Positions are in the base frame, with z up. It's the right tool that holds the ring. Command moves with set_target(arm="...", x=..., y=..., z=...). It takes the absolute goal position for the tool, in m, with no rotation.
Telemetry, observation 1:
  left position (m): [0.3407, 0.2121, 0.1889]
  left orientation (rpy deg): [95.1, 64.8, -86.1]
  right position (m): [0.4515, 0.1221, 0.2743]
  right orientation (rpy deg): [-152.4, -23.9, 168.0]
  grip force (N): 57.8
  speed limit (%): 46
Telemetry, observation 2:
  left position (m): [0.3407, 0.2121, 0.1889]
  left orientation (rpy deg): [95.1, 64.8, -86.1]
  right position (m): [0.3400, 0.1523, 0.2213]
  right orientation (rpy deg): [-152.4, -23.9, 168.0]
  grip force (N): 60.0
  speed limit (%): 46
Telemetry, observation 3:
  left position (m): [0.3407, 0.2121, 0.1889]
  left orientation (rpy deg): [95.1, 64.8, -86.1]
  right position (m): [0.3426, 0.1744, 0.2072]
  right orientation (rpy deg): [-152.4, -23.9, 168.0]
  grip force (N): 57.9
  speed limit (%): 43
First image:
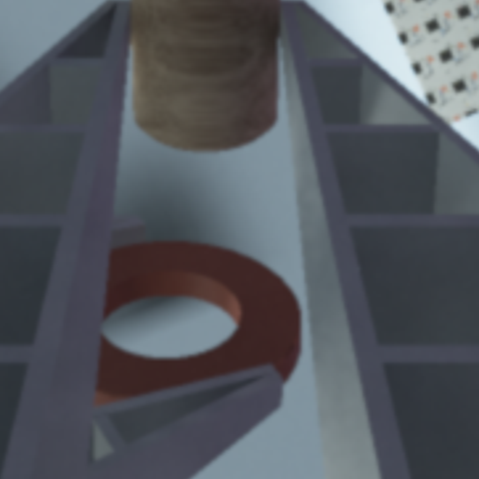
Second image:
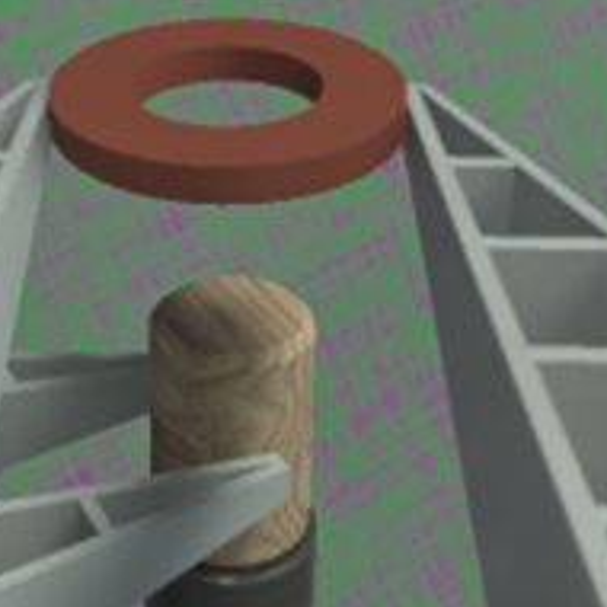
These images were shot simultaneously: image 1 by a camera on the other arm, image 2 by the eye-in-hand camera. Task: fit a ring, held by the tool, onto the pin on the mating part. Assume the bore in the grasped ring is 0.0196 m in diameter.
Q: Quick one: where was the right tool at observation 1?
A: [0.4515, 0.1221, 0.2743]

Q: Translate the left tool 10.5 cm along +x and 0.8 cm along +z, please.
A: set_target(arm="left", x=0.4457, y=0.2121, z=0.1969)
